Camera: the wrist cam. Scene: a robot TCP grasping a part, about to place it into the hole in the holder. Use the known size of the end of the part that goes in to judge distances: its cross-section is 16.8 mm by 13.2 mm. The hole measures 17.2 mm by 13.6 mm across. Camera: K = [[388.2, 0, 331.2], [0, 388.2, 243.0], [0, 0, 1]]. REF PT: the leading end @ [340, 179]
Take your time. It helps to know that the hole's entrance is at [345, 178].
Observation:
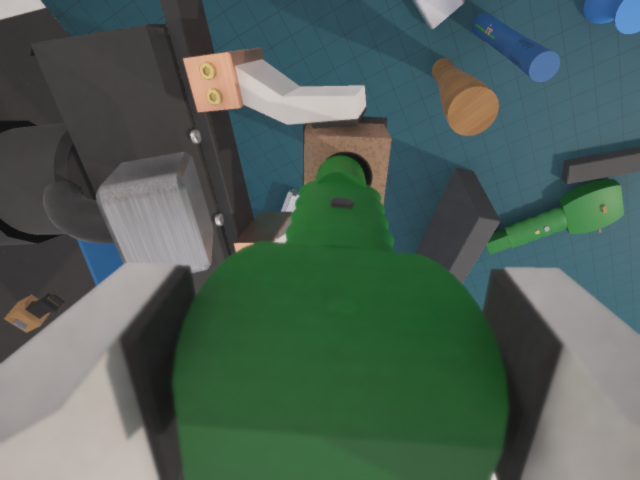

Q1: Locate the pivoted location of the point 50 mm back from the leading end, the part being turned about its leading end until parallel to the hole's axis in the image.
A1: [346, 255]
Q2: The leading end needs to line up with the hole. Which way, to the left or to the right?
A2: Right
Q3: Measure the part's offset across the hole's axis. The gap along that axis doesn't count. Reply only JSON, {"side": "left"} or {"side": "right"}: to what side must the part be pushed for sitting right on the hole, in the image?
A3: {"side": "right"}
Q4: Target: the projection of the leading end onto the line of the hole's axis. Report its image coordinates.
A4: [345, 179]
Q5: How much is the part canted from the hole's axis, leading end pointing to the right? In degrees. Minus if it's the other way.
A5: +1
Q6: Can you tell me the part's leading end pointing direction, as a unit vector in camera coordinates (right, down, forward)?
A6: [0.02, -0.43, 0.90]
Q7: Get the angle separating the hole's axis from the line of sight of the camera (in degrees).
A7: 21°
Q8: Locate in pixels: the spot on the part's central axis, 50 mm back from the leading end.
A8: [339, 239]
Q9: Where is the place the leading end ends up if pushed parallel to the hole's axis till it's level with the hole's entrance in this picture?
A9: [340, 178]
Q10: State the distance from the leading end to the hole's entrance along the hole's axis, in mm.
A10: 0.9 mm
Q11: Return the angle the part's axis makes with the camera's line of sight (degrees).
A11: 16°
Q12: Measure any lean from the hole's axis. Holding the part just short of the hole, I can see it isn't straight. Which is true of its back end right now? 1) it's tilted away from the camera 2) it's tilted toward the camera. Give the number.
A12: 2
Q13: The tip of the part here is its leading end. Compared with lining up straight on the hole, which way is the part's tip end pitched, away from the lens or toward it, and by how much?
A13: Away from the lens, 5°
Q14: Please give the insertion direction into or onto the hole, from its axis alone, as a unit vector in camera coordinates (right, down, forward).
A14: [-0.01, -0.50, 0.86]
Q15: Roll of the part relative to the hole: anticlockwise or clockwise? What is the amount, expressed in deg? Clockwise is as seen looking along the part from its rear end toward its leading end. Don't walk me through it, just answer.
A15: Clockwise, 2°
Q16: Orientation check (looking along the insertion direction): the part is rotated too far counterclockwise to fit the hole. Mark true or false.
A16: False
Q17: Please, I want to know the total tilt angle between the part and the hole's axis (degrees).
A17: 5°
